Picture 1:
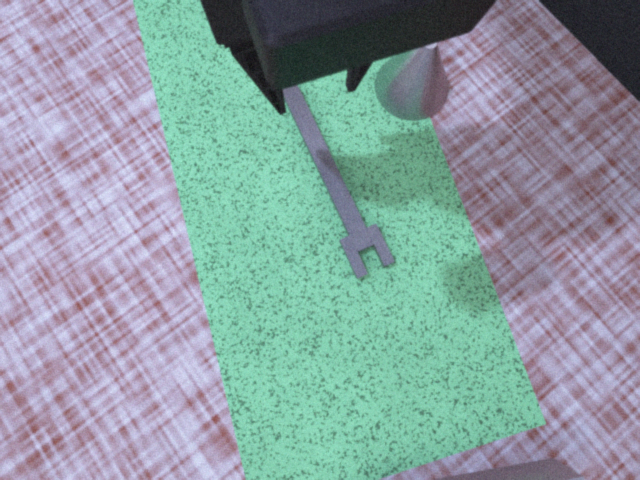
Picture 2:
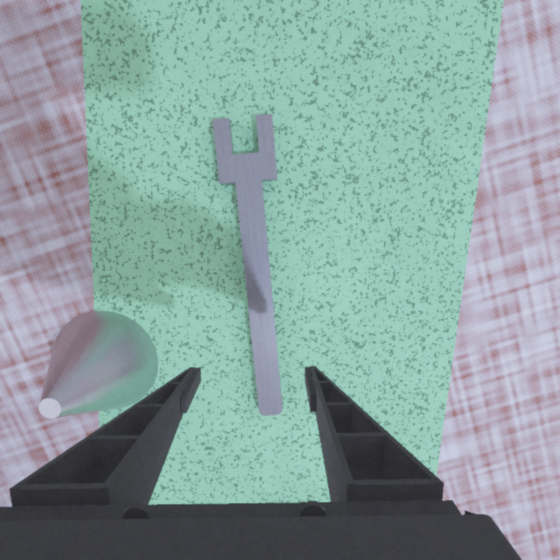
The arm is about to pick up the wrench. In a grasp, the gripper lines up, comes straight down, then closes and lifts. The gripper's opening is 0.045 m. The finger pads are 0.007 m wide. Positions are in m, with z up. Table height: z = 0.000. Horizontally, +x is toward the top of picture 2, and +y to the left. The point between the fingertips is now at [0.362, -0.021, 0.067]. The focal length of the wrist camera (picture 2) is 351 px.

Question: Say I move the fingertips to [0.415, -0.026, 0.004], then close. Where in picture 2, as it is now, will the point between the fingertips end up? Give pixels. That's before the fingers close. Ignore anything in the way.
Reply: [265, 242]

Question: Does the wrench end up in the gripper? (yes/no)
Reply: yes

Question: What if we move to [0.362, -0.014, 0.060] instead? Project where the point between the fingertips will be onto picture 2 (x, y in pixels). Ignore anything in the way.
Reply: [238, 367]

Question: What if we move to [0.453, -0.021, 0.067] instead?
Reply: [249, 156]
